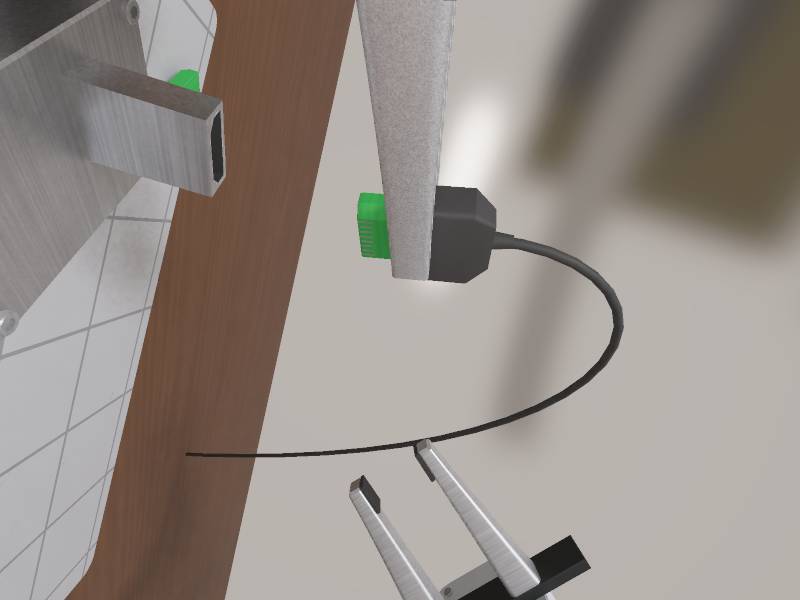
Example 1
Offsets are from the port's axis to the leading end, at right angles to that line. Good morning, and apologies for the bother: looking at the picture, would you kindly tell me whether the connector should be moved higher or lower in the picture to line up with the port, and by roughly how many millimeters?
Higher, by 10 mm
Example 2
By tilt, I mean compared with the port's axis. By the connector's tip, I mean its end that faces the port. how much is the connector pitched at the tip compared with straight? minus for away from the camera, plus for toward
-10°
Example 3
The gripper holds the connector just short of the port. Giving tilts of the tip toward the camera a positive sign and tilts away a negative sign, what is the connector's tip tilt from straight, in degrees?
-10°
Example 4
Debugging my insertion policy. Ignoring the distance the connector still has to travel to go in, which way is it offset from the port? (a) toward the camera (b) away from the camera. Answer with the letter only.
a
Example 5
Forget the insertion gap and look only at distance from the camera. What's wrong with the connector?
Too close to the camera.
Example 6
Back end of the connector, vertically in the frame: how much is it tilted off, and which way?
12°, up
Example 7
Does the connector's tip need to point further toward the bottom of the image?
No
